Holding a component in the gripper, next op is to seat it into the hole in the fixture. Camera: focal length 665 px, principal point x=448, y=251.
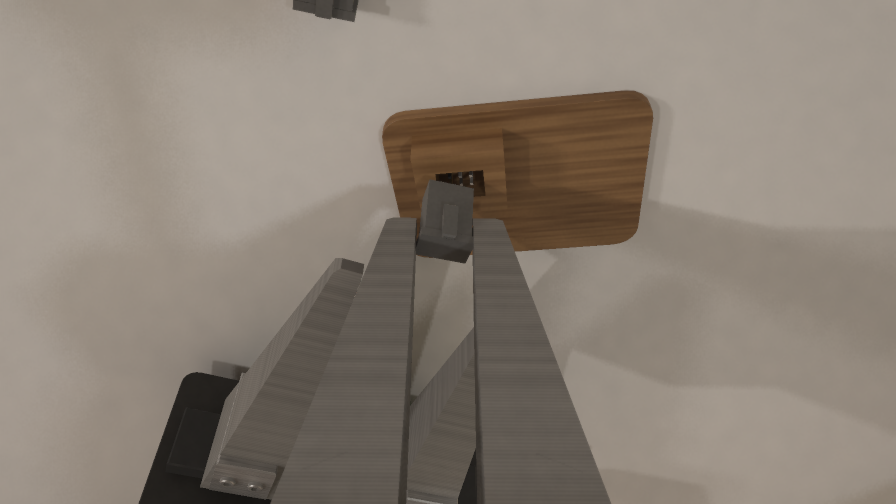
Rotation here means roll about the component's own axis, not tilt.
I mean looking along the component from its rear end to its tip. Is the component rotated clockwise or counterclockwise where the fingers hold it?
clockwise

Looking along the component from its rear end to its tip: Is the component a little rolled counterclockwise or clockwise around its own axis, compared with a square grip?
clockwise

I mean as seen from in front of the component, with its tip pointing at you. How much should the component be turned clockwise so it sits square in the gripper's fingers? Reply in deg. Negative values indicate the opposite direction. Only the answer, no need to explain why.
14

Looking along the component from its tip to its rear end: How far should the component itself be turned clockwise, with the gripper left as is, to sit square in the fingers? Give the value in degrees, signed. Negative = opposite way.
14
